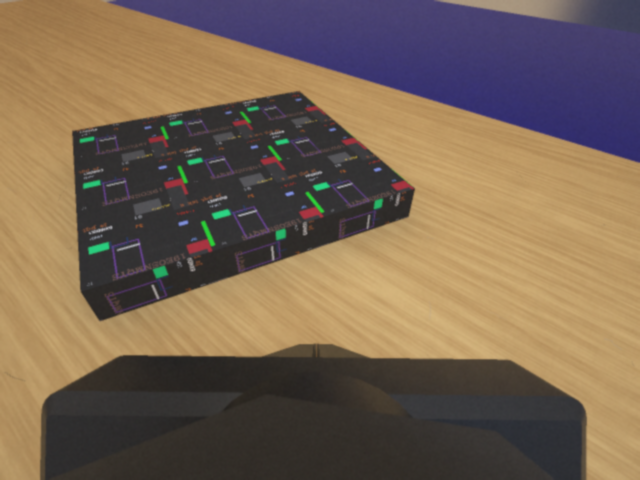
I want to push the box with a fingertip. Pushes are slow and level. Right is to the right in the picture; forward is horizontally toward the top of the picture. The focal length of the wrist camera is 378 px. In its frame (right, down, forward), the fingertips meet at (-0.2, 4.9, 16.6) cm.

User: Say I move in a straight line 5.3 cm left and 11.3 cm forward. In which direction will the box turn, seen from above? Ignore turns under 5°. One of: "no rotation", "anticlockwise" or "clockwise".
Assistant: no rotation

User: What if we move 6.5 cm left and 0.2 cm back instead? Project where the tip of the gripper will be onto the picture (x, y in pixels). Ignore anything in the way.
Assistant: (165, 353)

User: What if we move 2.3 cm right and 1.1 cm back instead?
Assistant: (371, 375)
